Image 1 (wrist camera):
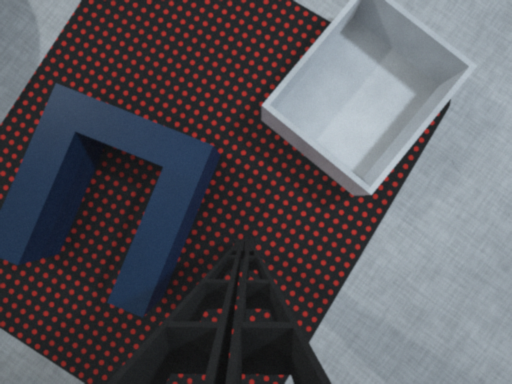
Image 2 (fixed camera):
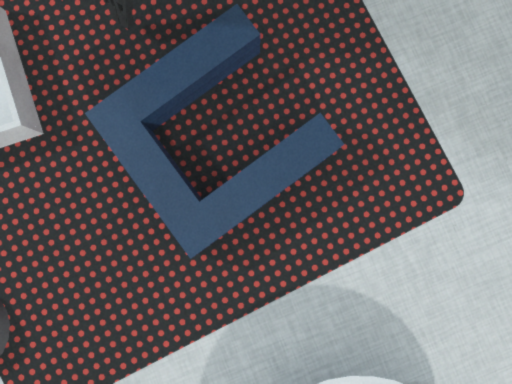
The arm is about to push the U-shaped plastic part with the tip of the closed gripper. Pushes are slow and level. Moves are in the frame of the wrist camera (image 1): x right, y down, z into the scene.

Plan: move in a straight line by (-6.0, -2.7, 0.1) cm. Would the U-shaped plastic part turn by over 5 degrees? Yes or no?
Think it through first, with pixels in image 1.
The push goes from (244, 243) to (167, 208).
In image 1, it goes mostly left.
The center of mass is at (118, 185).
The push's line passes through the center of mass.
Pushing left, through the center of mass, slides it with almost no turn.
Answer: No

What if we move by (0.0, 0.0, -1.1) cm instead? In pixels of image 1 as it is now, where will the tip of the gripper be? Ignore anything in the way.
(244, 246)

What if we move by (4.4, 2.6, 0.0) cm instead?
(302, 277)

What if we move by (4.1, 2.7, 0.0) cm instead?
(298, 277)
